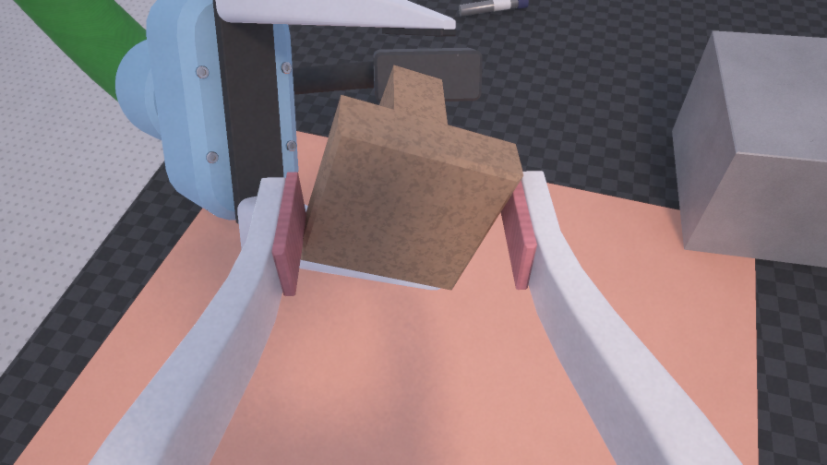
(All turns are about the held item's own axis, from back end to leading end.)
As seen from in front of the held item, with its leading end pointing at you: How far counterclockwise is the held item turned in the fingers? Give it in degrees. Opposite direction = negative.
20
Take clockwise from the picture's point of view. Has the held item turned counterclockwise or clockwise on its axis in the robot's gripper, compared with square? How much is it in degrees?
20 deg clockwise
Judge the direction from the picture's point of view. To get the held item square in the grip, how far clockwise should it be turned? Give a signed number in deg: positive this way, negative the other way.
-20
